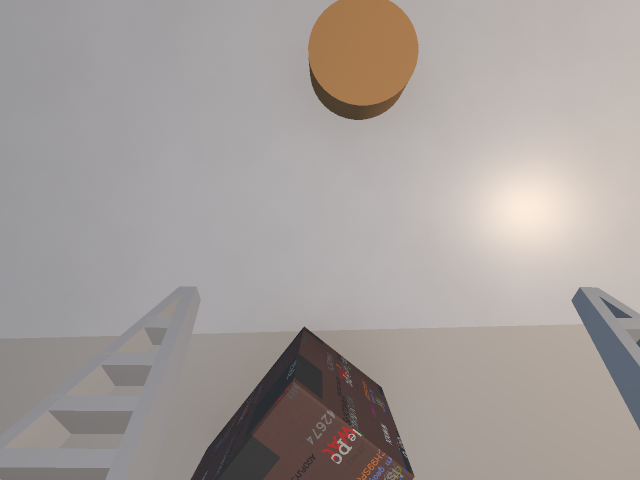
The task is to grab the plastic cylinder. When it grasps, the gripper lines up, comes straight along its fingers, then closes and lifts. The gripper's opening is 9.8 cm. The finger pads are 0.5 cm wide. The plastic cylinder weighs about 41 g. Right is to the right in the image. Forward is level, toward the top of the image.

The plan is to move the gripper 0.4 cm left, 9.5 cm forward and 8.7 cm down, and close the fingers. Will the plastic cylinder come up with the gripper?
Yes.
